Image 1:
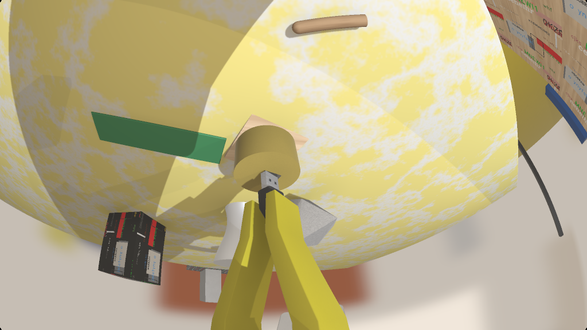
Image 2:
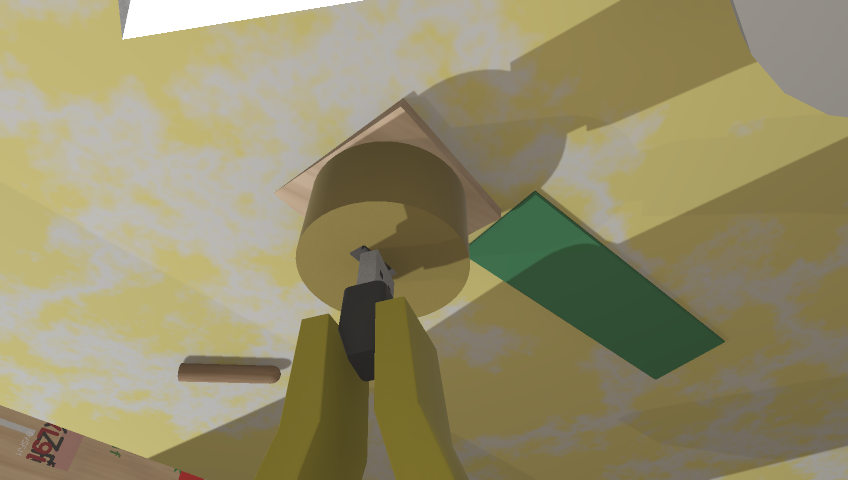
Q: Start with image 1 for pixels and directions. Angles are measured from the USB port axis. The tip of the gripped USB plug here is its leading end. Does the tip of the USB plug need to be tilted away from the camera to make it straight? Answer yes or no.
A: yes
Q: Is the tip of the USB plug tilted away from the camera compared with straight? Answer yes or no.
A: no
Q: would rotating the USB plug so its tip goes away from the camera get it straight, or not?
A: yes
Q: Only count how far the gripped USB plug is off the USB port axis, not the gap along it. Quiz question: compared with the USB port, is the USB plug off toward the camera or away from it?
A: Toward it
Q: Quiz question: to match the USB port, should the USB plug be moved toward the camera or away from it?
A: Away from it
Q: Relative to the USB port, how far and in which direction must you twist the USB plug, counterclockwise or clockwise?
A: Twist it 20° counterclockwise.
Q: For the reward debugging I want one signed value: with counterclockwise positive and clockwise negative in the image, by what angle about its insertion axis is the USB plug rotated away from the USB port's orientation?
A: -20°
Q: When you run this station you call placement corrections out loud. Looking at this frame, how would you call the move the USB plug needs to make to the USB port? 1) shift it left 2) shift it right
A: 2
